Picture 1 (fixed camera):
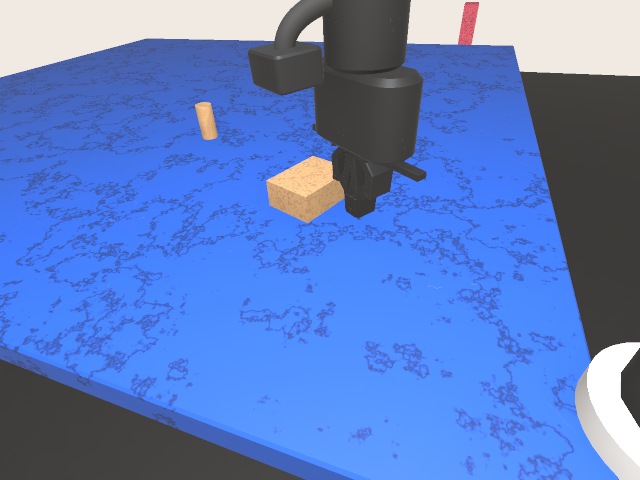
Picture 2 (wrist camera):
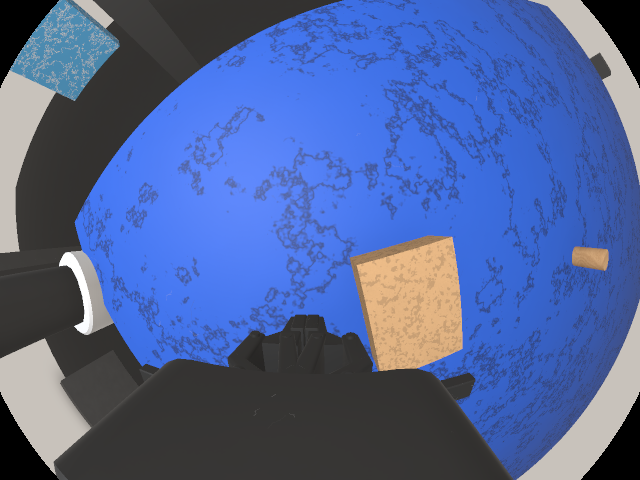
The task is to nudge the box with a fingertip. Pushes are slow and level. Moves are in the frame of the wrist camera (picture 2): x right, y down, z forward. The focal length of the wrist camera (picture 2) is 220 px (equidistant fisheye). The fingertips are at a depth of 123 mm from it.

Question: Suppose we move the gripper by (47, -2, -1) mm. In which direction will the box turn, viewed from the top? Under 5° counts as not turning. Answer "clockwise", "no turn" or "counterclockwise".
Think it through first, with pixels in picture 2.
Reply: The push goes from (307, 332) to (385, 327).
In picture 2, it goes mostly right.
The center of mass is at (409, 306).
The push's line passes below the center of mass.
Pushing right, below the center of mass, turns it counterclockwise.
Answer: counterclockwise

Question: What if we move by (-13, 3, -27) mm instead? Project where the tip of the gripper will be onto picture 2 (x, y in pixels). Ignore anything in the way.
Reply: (278, 357)
